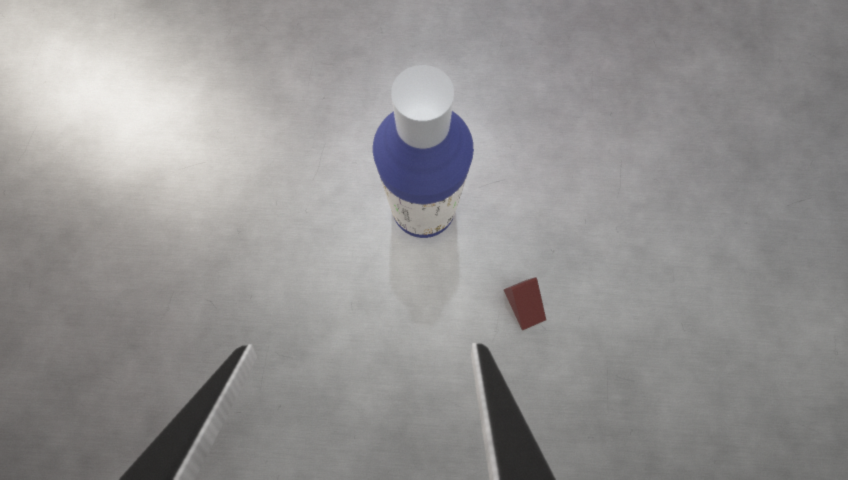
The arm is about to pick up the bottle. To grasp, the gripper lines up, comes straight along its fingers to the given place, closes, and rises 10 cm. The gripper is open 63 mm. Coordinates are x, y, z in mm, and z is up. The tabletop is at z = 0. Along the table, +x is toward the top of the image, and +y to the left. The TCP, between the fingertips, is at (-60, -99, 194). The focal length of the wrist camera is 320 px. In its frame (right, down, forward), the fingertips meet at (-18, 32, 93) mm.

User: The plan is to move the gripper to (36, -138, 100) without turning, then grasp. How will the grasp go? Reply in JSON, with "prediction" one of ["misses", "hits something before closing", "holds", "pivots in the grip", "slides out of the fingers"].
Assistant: {"prediction": "hits something before closing"}
